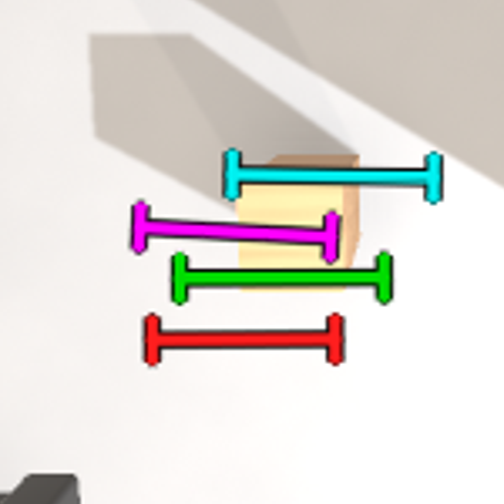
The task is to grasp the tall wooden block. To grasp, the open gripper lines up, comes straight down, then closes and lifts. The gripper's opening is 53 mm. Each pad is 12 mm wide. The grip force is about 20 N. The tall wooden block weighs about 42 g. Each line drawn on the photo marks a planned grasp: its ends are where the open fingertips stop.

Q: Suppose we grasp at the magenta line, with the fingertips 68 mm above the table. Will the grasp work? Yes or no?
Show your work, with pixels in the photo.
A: Open fingertips: [139, 227] and [331, 237]
Way in: a finger hits the tall wooden block at [343, 225].
Answer: No
